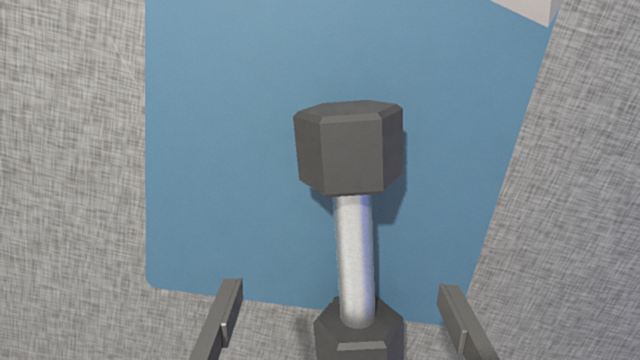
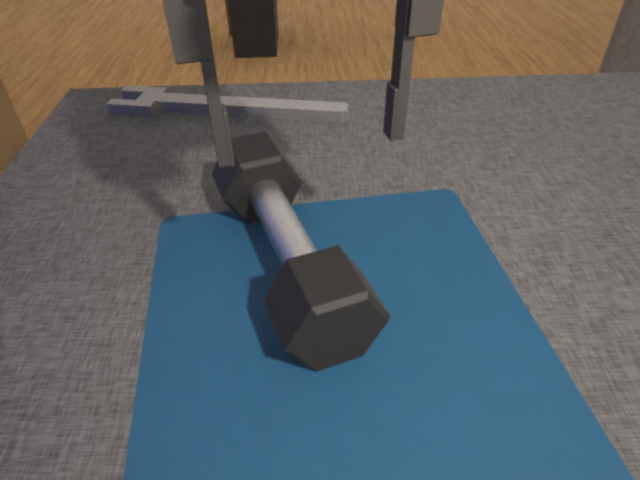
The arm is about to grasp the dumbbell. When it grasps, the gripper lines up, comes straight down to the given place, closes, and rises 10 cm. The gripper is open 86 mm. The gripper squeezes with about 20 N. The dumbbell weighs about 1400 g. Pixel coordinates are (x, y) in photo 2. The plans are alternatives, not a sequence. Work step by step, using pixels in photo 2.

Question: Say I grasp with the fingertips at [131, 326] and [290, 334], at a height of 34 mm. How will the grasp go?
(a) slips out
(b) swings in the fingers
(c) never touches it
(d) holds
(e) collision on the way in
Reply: Way in: a finger hits the dumbbell at [305, 305].
Answer: e

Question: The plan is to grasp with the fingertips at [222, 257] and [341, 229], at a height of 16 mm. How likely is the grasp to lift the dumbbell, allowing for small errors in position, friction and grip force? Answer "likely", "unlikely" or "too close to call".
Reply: Way in: clear.
The fingers overlap it by 24 mm from their tips.
Width at the pads: 24 mm
Once gripped, the pads press on it head-on.
Weight: about 1400 g
Center of mass: [286, 233], 4 mm horizontally from the middle of where it's gripped
The pads can hold that.
Answer: likely
